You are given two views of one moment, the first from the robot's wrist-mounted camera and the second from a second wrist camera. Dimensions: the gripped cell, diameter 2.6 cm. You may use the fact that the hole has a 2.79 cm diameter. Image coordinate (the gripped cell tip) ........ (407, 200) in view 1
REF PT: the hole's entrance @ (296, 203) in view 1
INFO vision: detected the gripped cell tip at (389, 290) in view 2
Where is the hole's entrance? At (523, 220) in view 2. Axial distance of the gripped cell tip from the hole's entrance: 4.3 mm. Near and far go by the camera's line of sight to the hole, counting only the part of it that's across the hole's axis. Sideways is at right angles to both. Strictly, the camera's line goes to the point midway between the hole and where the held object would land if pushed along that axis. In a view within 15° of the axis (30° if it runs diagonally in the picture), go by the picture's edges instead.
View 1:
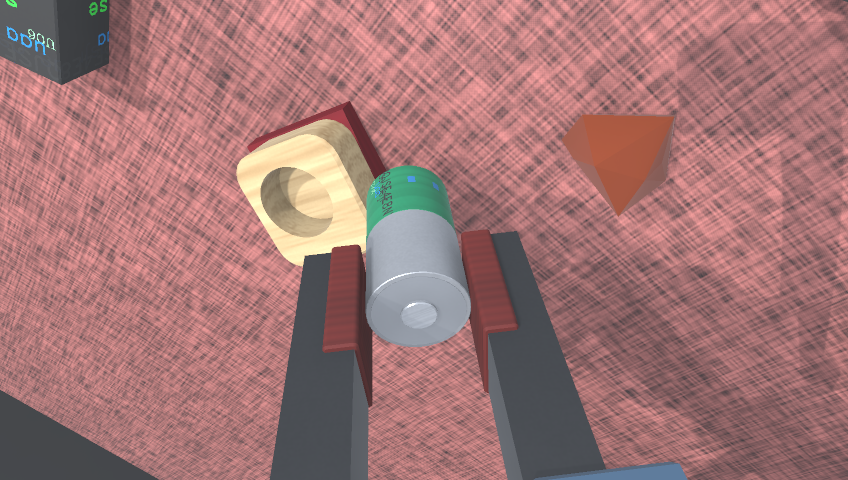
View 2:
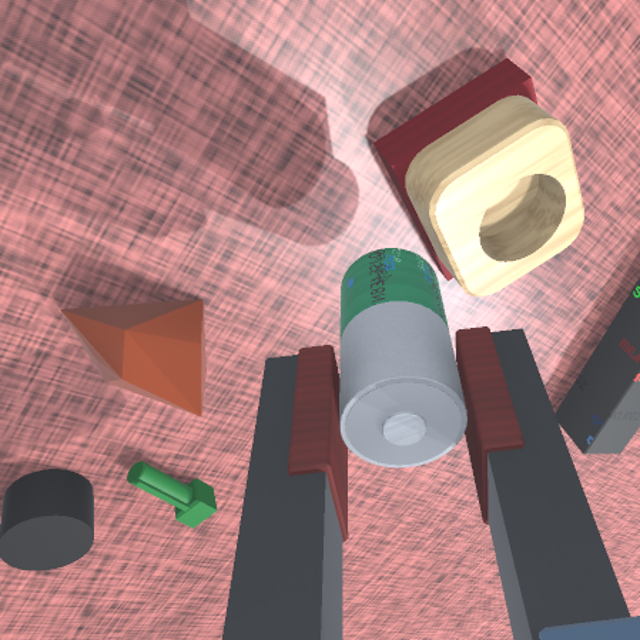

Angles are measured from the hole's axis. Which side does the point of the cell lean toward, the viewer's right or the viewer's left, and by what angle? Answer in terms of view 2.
The viewer's right, 12°
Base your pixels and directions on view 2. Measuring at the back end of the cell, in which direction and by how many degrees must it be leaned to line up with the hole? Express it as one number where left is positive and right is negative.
-12°
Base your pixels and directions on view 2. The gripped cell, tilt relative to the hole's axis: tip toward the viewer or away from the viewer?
away
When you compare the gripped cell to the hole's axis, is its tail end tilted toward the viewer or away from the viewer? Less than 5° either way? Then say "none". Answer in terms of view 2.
toward
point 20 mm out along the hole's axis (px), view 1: (268, 231)
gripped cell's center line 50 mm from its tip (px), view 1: (419, 312)
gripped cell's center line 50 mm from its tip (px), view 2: (404, 426)
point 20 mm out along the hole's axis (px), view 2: (563, 259)
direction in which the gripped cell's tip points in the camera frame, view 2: [-0.08, -0.61, 0.79]
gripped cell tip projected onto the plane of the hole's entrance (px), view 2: (383, 281)
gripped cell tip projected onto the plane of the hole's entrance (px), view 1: (411, 194)
